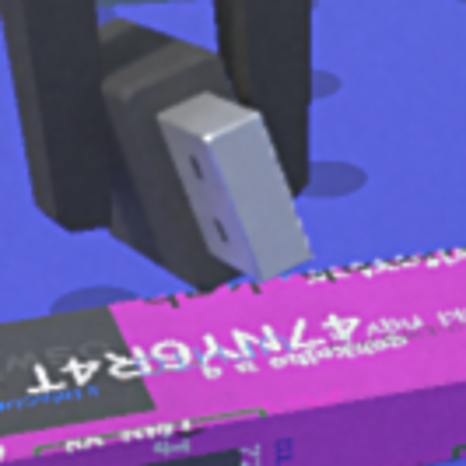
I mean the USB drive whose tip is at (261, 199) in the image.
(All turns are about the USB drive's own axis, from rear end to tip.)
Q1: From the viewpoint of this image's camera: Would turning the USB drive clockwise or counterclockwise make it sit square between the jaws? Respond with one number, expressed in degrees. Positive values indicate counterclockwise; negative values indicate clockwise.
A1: -17
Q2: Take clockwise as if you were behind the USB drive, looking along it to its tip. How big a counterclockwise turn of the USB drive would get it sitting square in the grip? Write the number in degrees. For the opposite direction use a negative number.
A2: 17
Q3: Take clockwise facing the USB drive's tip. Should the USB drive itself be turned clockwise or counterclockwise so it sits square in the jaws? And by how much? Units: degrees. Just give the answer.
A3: 17° clockwise
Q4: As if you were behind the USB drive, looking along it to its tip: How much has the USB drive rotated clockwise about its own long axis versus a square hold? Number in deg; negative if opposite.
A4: 17
